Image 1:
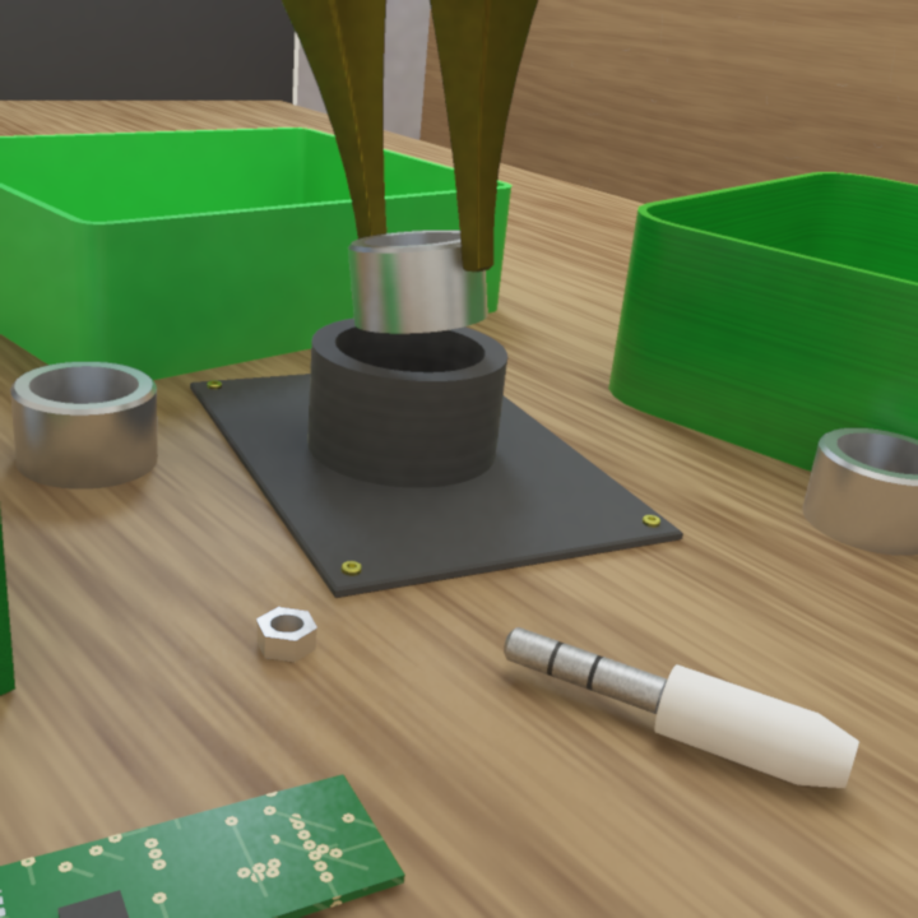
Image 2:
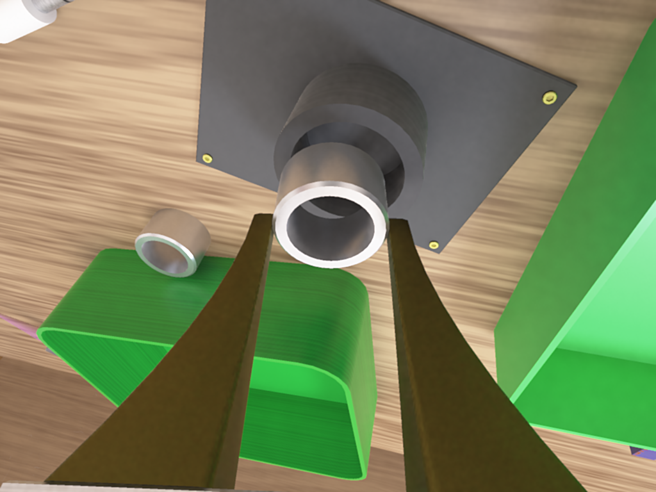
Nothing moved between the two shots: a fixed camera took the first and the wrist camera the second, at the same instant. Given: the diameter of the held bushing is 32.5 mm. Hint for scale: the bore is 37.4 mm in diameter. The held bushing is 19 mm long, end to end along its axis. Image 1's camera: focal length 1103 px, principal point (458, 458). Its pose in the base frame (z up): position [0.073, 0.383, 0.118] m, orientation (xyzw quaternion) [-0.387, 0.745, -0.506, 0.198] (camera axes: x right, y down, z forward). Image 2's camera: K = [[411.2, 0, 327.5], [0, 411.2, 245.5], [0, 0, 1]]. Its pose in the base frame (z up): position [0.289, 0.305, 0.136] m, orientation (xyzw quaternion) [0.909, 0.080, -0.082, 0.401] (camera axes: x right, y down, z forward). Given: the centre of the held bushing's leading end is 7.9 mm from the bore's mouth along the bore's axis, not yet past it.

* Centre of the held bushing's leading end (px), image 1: (421, 319)
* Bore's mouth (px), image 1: (410, 346)
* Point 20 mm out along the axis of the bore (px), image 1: (417, 267)
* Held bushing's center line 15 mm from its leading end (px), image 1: (416, 257)
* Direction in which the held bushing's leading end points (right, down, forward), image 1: [0.06, 0.95, 0.31]
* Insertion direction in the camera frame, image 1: [-0.10, 0.91, 0.41]
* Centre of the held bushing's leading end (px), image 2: (332, 188)
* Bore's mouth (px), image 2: (346, 174)
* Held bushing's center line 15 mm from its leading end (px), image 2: (330, 220)
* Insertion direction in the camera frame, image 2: [0.21, -0.72, 0.66]
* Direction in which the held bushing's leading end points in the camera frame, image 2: [0.03, -0.71, 0.71]
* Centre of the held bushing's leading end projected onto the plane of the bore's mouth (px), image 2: (337, 173)
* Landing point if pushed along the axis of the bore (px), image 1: (418, 349)
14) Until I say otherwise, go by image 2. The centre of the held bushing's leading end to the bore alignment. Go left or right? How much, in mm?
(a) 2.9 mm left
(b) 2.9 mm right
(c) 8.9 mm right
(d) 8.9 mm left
b
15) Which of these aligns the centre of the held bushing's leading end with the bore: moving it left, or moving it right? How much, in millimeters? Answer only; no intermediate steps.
Right, 2.9 mm
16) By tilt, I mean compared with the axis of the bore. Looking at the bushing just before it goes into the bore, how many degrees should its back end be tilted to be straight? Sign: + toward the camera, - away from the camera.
-4.6°
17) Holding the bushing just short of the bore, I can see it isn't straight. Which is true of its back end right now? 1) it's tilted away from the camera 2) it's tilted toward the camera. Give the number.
2
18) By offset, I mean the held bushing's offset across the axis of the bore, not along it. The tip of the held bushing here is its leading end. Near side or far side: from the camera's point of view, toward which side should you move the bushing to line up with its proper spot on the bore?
Near side
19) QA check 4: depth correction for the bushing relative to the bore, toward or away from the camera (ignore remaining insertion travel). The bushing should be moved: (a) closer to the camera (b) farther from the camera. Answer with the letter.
a
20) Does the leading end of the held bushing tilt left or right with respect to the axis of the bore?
Left
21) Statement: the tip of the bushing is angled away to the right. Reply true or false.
false
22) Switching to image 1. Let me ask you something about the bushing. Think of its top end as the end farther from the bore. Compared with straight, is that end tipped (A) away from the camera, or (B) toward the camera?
A
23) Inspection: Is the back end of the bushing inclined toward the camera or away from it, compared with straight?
The back end is inclined 6.2° away from the camera.
